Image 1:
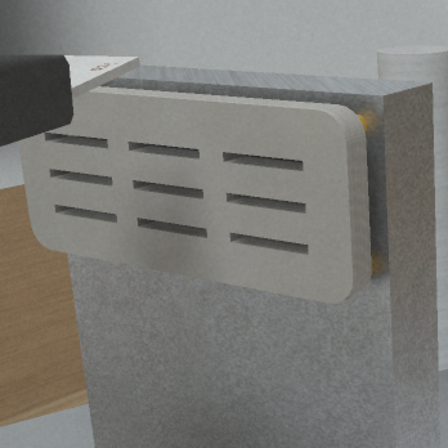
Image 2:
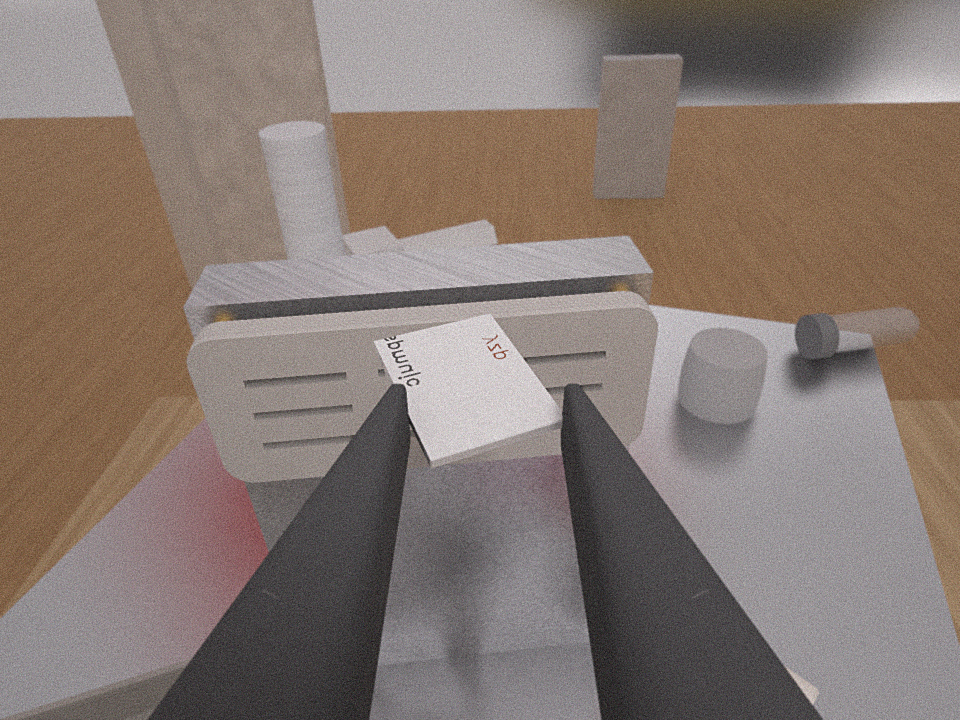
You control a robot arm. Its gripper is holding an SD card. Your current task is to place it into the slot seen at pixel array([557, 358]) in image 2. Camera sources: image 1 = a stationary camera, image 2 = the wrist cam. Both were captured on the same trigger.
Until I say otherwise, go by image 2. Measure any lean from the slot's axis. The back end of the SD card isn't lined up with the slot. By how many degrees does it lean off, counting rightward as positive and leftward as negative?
+16°

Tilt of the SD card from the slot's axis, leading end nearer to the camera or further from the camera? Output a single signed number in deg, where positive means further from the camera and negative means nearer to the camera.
-8

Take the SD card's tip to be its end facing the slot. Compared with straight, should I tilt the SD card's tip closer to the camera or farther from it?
Farther from the camera.

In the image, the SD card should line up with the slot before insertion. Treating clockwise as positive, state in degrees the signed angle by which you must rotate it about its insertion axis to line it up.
-2°

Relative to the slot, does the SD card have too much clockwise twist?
Yes.

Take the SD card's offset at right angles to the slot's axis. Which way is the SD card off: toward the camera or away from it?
Toward the camera, 30 mm.
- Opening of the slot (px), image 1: [262, 161]
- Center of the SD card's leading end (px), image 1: [91, 60]
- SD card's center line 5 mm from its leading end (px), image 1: [80, 65]
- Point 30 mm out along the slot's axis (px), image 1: [173, 188]
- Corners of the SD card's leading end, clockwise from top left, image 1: [44, 54], [139, 56], [140, 66], [46, 64]
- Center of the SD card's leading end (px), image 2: [433, 330]
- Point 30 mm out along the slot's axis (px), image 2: [584, 440]
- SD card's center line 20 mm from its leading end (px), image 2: [472, 395]
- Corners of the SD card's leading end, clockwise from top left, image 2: [373, 340], [489, 313], [489, 321], [374, 349]
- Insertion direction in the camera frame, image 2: [-0.10, -0.58, 0.81]
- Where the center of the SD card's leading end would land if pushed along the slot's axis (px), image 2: [429, 278]
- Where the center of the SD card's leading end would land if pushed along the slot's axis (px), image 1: [159, 49]
